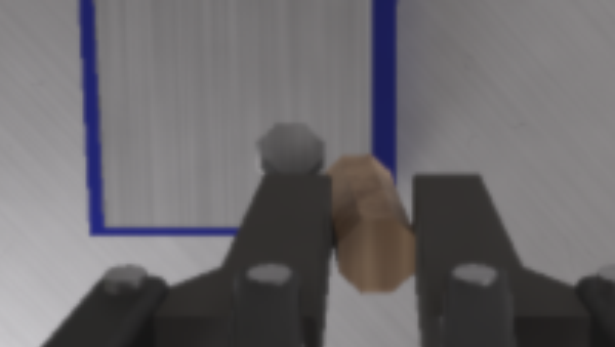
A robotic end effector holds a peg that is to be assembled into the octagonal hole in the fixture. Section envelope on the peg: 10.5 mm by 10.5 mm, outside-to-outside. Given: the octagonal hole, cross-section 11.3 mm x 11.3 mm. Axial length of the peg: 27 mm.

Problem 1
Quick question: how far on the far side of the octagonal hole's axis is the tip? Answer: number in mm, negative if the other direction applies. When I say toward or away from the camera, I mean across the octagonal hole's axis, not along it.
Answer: -6
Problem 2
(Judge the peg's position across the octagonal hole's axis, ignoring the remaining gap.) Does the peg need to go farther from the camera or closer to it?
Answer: Farther from the camera, by 6 mm.
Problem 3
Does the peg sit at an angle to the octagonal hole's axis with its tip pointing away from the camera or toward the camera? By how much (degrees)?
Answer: 1° toward
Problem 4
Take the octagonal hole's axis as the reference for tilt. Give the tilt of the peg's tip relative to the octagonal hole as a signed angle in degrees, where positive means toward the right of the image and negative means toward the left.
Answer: -7°
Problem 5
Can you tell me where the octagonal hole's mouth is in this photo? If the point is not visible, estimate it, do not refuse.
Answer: (290, 155)
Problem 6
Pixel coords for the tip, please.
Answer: (355, 187)
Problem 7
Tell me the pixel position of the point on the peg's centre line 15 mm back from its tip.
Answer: (367, 223)
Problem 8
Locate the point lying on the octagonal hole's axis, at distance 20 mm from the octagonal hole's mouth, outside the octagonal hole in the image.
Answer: (283, 191)
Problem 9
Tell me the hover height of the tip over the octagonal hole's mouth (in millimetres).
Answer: 32
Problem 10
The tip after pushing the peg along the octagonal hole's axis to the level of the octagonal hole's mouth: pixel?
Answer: (357, 130)
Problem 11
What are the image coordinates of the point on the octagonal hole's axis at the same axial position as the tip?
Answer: (277, 216)
